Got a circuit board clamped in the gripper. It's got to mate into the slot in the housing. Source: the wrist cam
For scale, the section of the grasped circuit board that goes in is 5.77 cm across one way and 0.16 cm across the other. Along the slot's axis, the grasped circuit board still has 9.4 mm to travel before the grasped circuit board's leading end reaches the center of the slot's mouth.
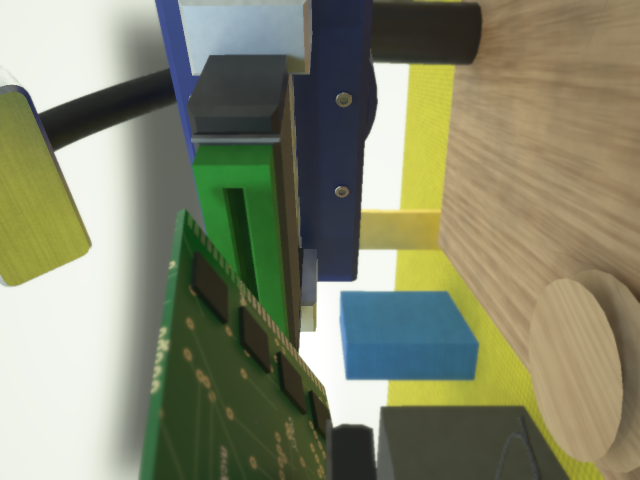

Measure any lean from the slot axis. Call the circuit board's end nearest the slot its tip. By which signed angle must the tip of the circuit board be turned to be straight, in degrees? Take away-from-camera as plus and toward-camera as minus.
-10°
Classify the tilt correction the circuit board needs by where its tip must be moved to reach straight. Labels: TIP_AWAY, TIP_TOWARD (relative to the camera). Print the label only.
TIP_TOWARD
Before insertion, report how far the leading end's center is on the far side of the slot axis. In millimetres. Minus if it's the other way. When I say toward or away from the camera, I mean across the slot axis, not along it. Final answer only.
-5.7
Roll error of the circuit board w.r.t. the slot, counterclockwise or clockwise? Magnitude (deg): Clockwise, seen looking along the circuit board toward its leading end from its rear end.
counterclockwise, 25°
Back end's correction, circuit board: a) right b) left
b
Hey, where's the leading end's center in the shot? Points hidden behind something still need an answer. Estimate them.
[262, 312]
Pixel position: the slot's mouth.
[250, 294]
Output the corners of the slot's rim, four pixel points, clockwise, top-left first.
[225, 189], [242, 189], [268, 368], [256, 368]
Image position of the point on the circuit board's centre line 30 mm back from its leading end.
[275, 439]
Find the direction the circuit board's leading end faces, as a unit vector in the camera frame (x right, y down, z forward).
[-0.16, -0.55, 0.82]
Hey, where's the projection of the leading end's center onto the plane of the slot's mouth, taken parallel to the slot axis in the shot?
[266, 279]
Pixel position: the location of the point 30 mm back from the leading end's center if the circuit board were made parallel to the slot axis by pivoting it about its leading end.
[244, 455]
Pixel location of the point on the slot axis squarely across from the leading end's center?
[245, 327]
